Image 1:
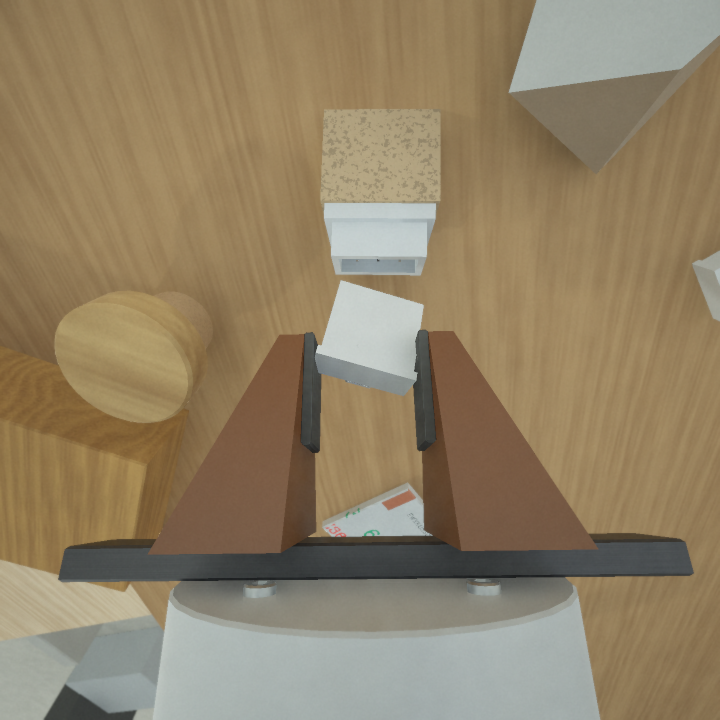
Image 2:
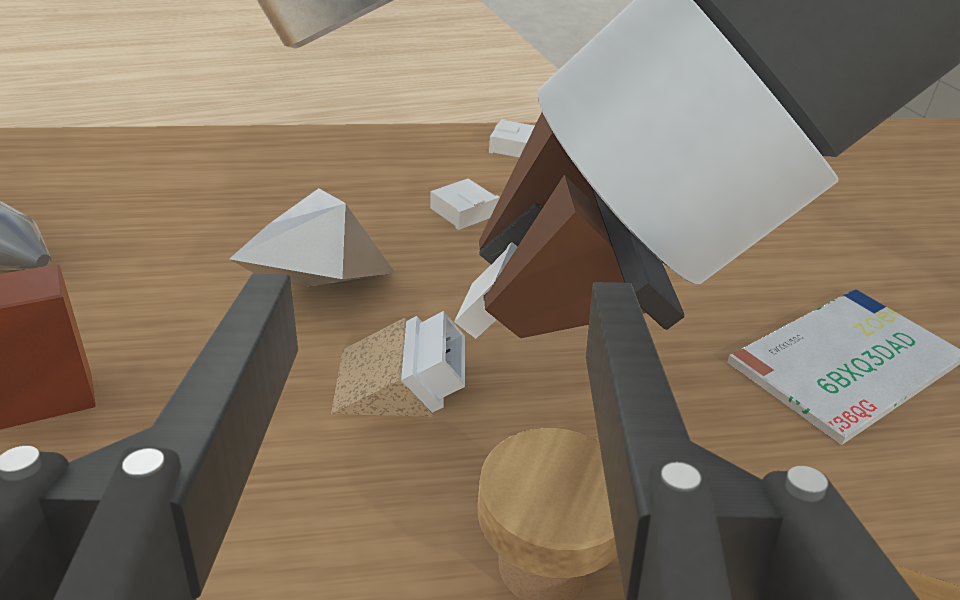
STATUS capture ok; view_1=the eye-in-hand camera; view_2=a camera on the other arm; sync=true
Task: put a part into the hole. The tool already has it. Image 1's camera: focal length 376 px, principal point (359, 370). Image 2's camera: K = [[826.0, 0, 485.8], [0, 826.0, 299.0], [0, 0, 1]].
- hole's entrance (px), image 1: (378, 266)
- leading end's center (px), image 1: (378, 302)
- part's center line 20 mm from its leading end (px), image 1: (363, 370)
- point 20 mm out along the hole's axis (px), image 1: (376, 335)
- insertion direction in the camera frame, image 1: [0.03, -0.99, 0.13]
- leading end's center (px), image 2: (473, 310)
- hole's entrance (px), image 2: (453, 347)
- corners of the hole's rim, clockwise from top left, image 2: (446, 318), (461, 335), (461, 378), (445, 360)
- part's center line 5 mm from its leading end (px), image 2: (482, 301)
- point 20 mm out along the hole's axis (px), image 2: (506, 320)
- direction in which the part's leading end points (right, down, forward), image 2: [-0.58, 0.56, 0.59]
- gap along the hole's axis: 0.0134 m
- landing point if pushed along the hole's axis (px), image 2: (438, 329)
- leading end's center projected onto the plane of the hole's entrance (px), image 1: (379, 251)

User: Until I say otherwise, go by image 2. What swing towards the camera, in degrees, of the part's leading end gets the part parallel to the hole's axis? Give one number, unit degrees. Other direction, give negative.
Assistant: 20

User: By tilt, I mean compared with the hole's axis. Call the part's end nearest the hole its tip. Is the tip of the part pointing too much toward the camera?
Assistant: No

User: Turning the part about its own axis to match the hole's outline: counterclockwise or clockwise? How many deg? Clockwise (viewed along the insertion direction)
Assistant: counterclockwise, 11°

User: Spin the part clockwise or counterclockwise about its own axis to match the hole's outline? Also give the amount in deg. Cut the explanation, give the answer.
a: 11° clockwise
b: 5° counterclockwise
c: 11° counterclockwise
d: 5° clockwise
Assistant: c

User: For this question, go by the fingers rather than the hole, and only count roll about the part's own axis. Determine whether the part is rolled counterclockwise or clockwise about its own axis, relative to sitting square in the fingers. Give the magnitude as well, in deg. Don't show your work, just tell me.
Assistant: clockwise, 13°

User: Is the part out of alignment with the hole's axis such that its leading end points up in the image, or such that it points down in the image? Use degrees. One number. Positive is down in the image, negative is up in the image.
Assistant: 12

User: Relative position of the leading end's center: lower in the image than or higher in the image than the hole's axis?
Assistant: higher

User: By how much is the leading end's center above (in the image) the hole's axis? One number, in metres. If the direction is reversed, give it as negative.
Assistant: 0.0076

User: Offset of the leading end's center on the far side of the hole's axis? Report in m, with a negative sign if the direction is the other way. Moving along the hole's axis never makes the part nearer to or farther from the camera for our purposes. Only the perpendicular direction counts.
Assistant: -0.0048
